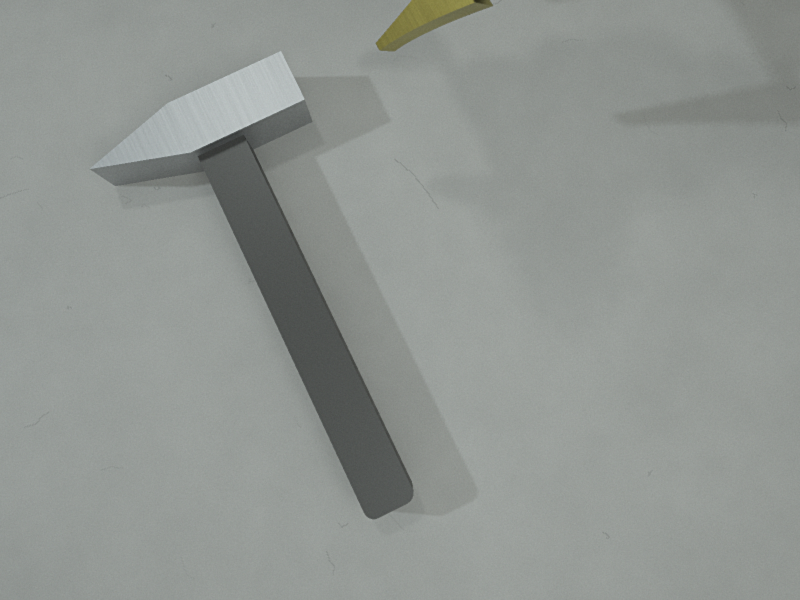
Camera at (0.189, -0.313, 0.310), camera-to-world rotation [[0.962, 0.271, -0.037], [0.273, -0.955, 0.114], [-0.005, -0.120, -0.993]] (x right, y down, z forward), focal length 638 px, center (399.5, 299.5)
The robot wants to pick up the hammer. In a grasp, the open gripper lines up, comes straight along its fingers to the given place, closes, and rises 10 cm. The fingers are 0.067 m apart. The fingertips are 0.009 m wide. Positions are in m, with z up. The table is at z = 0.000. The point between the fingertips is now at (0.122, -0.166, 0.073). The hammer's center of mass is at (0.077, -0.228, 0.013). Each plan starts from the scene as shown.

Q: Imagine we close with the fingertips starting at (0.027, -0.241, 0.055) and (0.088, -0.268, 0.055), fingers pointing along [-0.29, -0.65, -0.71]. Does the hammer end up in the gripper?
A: No.

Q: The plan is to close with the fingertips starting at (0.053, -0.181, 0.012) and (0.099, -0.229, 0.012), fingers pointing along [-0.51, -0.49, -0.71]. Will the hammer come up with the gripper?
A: Yes.

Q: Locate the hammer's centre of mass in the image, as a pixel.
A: (229, 144)

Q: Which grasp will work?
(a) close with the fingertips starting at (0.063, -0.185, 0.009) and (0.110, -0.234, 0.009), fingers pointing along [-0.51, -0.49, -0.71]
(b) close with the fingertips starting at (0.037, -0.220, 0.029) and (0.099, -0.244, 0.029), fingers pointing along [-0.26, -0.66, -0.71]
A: (a)

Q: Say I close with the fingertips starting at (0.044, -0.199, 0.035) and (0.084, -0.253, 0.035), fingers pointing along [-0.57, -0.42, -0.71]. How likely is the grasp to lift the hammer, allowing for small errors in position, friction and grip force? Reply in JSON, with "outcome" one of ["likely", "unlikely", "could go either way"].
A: {"outcome": "unlikely"}

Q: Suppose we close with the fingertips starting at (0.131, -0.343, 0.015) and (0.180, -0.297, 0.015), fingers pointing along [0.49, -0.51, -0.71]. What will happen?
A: It swings in the fingers, since they grip too far from its center of mass.
